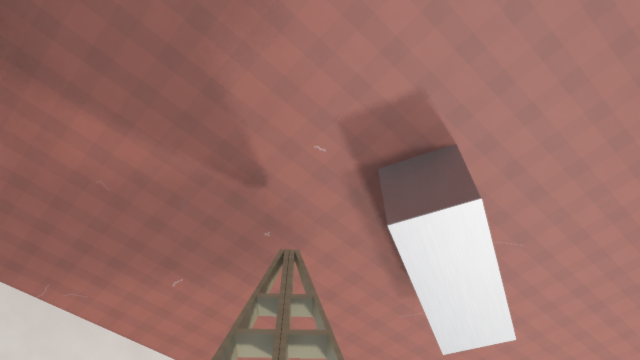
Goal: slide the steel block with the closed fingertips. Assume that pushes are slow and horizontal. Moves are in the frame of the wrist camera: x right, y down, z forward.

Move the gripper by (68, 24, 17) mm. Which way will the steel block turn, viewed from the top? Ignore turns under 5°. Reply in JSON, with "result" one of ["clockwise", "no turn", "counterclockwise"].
{"result": "counterclockwise"}

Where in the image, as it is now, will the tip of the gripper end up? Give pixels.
(461, 307)

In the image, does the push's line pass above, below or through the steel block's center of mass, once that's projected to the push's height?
Below it

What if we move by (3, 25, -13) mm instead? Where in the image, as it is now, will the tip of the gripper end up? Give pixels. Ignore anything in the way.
(294, 334)
